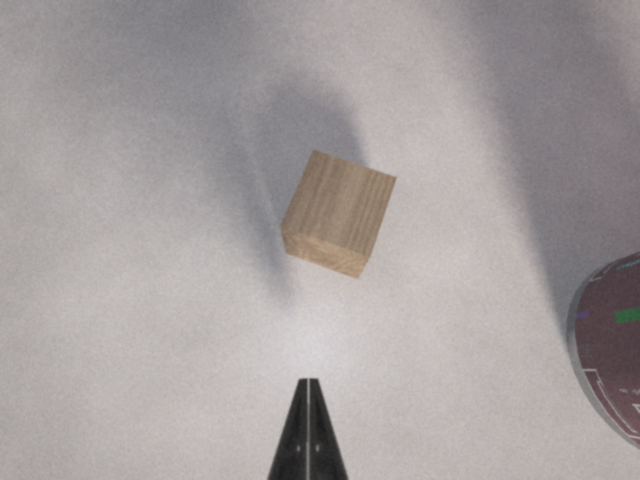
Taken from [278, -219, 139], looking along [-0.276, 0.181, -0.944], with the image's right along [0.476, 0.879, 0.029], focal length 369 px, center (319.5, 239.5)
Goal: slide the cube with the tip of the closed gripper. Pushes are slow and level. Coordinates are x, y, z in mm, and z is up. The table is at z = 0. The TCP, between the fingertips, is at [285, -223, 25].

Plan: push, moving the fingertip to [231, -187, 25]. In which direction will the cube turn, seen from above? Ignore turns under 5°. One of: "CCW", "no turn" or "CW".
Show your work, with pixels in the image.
The push goes from [308, 396] to [326, 193].
In the image, it goes mostly up.
The center of mass is at [336, 218]. Projected to the push's height, it's at [339, 207].
The push's line passes left of the center of mass.
Pushing up, left of the center of mass, turns it clockwise.
Answer: CW

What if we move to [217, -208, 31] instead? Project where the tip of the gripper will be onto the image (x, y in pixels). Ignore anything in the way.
[250, 176]

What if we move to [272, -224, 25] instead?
[284, 357]

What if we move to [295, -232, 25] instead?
[297, 448]

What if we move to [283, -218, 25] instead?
[319, 380]

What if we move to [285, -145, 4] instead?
[490, 285]

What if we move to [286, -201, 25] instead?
[374, 363]
